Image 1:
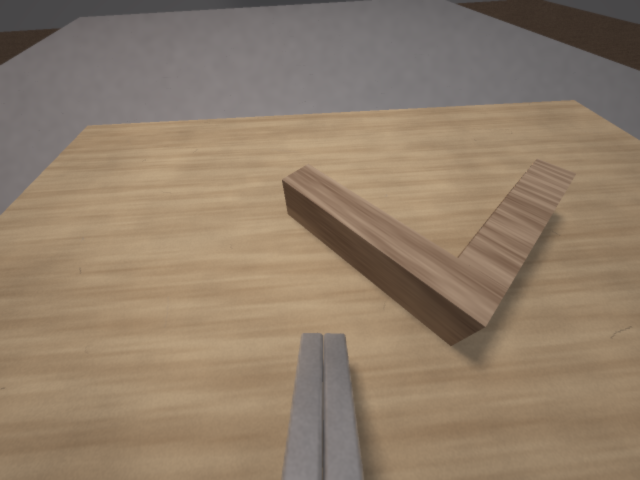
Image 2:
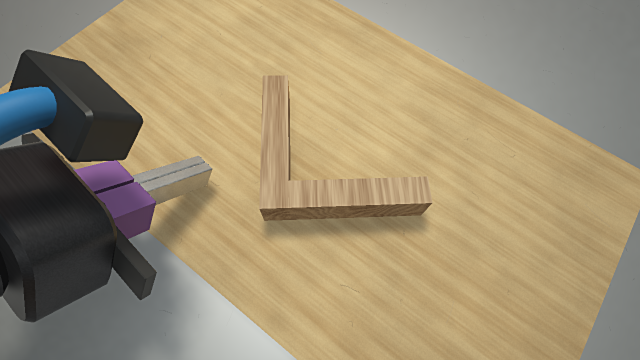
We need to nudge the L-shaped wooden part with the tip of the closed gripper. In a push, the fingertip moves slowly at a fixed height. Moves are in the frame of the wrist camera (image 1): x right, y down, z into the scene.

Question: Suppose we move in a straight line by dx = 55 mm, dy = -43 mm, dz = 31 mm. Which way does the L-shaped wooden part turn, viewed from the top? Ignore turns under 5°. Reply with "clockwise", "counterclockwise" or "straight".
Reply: straight
